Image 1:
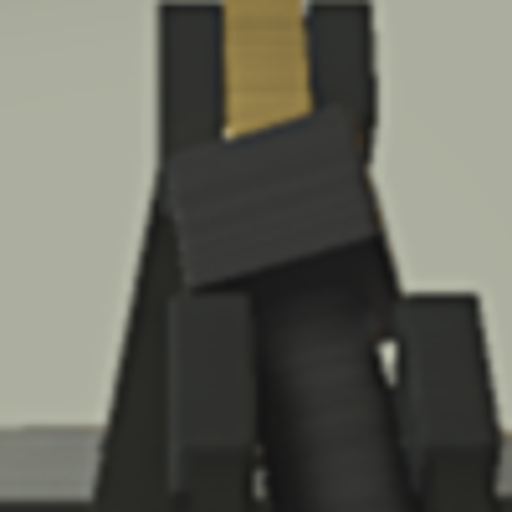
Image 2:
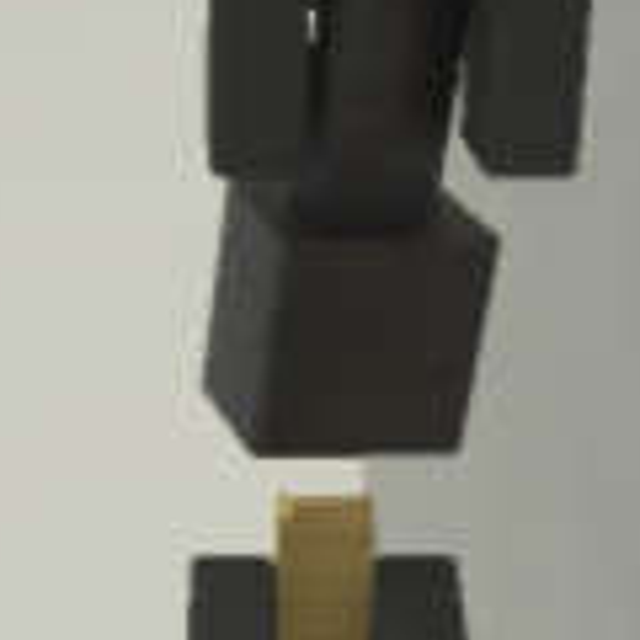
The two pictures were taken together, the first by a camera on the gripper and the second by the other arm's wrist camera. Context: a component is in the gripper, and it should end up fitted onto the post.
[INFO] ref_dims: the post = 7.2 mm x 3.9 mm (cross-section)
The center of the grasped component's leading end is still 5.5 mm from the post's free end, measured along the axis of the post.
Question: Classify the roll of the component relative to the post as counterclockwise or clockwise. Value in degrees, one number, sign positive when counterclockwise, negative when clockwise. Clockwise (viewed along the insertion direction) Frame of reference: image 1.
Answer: +16.1

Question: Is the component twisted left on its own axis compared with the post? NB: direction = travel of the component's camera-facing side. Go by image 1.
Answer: Yes

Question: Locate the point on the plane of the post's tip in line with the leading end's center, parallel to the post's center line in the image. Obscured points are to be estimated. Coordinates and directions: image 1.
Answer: [271, 137]

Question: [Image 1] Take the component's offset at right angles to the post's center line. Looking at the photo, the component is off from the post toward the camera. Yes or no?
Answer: Yes

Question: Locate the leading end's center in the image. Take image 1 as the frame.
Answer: [273, 179]

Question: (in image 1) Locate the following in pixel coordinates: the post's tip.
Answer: [269, 152]

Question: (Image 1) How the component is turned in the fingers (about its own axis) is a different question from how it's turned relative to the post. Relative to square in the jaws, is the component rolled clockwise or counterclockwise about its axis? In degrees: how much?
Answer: 16.1 degrees counterclockwise

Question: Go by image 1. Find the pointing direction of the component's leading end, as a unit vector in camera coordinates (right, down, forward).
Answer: [-0.11, -0.75, 0.65]

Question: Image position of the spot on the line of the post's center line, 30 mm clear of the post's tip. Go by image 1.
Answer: [283, 408]

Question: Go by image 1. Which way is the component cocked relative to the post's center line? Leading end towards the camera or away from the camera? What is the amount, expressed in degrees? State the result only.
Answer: 0.9 degrees towards

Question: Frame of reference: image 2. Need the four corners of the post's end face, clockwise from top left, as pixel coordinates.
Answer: [277, 491], [370, 491], [373, 511], [280, 511]

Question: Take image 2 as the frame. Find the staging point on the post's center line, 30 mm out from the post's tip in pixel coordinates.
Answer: [341, 87]

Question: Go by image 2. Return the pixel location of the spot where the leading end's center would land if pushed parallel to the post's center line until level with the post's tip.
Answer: [325, 490]

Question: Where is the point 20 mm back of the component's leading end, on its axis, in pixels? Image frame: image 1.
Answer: [310, 351]

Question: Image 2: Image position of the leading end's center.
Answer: [328, 421]

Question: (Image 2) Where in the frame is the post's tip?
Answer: [325, 500]

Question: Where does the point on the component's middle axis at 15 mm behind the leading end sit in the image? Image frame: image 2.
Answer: [360, 221]
